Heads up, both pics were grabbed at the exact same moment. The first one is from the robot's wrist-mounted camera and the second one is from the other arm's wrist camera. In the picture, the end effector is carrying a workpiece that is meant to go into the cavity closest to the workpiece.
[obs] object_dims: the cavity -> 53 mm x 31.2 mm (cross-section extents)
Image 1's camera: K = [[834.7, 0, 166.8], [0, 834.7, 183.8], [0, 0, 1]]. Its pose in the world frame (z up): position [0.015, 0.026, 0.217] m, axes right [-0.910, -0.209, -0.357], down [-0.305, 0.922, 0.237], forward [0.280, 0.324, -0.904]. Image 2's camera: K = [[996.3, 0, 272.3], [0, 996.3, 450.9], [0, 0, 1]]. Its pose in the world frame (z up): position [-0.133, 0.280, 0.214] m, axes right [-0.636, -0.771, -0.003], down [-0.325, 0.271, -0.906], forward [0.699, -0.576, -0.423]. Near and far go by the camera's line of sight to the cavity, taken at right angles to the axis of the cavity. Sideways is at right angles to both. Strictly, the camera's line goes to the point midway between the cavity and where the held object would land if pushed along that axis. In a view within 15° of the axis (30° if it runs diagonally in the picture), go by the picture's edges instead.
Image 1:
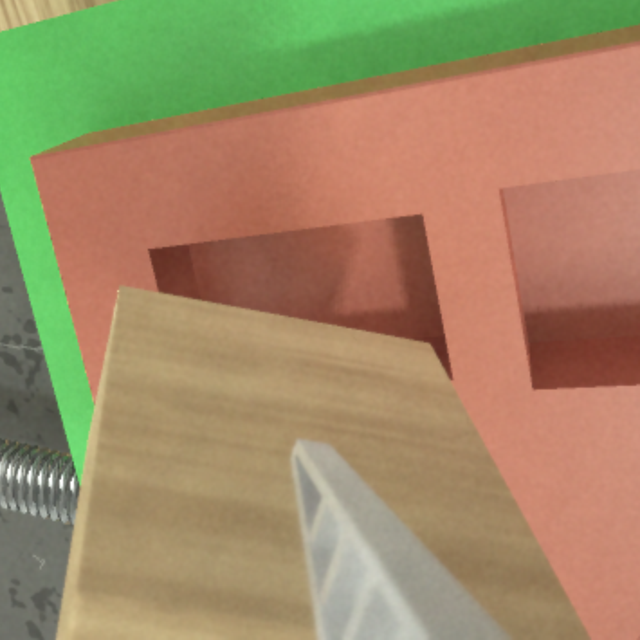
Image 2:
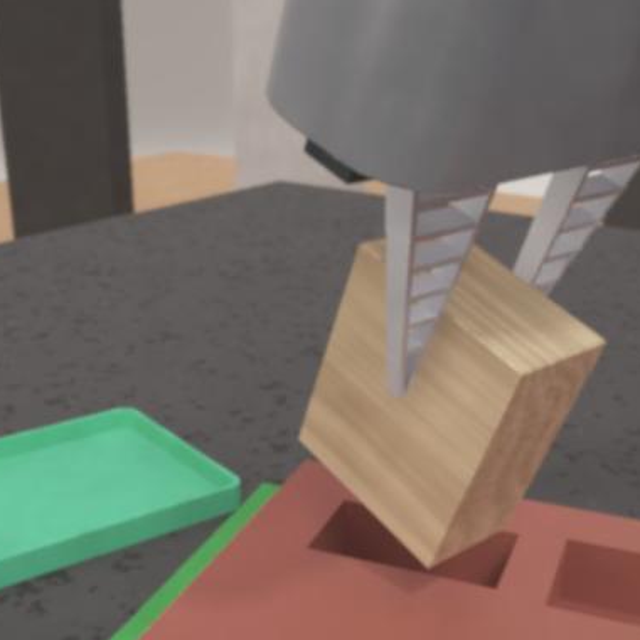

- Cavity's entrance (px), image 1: [293, 311]
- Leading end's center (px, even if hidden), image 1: [254, 390]
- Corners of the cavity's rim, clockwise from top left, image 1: [148, 249], [422, 213], [453, 379], [183, 393]
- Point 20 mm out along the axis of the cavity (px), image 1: [266, 356]
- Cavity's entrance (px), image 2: [414, 540]
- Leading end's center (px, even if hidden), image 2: [399, 483]
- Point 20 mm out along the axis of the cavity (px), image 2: [418, 477]
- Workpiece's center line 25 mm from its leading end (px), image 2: [429, 414]
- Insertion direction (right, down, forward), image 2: [0.00, 0.91, 0.42]
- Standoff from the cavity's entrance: 20.1 mm
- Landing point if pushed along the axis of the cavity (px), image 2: [396, 548]
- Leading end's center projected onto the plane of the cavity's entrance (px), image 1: [281, 341]
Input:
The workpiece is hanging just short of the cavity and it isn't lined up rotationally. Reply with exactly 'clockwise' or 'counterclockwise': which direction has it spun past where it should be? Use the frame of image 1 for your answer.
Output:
clockwise
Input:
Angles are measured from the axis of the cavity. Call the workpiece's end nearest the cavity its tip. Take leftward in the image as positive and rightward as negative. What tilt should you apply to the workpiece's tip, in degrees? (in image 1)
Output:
-21°
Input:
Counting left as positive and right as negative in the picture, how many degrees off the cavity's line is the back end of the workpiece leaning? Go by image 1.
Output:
-21°
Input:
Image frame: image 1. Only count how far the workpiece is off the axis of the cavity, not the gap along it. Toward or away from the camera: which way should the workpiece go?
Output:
Toward the camera
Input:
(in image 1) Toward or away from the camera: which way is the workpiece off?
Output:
Away from the camera
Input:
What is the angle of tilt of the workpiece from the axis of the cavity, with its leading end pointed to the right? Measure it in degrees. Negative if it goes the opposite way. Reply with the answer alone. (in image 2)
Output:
-15
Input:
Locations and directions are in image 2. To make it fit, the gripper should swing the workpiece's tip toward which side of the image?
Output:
Right
